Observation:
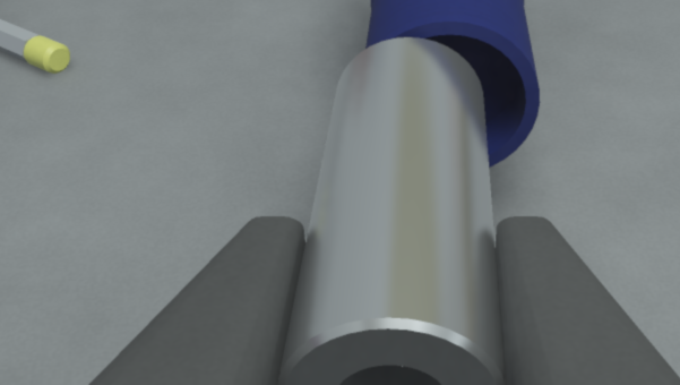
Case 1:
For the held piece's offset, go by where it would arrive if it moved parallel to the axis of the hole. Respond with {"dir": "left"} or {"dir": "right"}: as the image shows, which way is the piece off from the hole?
{"dir": "left"}

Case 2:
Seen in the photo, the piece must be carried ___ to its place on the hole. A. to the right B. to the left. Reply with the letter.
A
